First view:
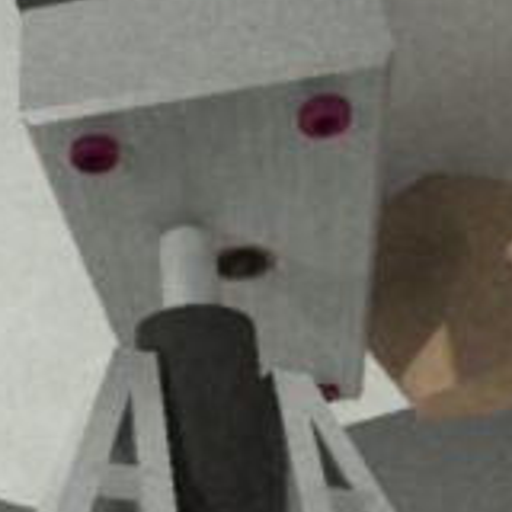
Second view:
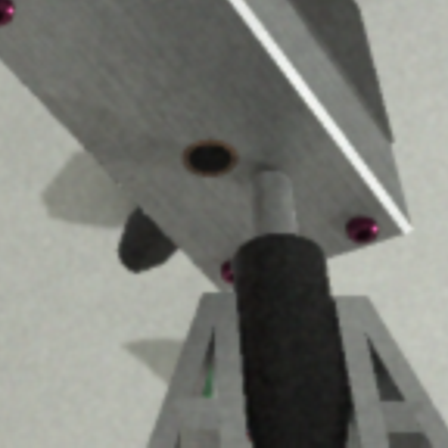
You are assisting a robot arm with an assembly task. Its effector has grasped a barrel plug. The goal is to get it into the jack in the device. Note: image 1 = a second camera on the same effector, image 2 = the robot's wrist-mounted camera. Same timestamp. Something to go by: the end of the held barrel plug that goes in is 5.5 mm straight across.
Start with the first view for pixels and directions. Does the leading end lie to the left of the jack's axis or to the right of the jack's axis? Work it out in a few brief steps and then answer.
Leading end at [186, 234], jack at [240, 263]
Gap along the axis ≈ 0.2 mm
Pushed straight in, it lands at [185, 233]
Its miss has a component of 50.7 px to the left
Scale that way ≈ 9.73 px/mm
Offset = 50.7 / 9.73 = 5.2 mm
=> Left

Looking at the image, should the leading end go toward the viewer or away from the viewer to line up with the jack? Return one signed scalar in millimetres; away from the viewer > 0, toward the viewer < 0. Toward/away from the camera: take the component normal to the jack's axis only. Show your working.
The first view: leading end at [186, 234], jack at [240, 263]
The second view: leading end at [269, 178], jack at [210, 158]
Let g be the gap along the axis, d the offset away from the first view's camera, and s the offset to the right in the first view
s ≈ -5.2 mm
In the first view it looks -3.6 mm out along the axis: 0.86 g + 0.52 d + 0.02 s = -3.6
In the second view it looks 2.6 mm out along the axis: 0.81 g - 0.52 d + 0.25 s = 2.6
Solving: g = 0.2 mm, d = -7.1 mm
=> 7.1
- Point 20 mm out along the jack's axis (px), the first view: [264, 441]
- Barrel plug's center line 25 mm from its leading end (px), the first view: [206, 475]
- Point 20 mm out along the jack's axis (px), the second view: [217, 324]
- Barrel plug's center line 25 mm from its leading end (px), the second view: [294, 395]
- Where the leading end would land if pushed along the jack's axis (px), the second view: [269, 177]

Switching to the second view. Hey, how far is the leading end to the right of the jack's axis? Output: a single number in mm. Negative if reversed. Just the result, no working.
7.6

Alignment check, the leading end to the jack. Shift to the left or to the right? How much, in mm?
Left, 7.6 mm
